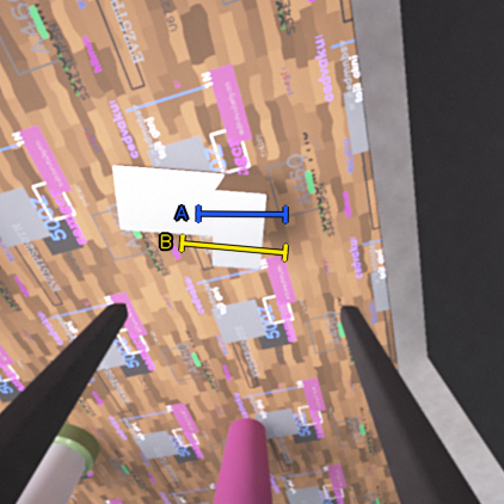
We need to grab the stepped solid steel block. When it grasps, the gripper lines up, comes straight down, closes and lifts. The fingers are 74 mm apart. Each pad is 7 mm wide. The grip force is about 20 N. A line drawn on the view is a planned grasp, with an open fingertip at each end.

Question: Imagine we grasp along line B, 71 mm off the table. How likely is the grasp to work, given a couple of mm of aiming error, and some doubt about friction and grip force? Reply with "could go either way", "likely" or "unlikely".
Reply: unlikely
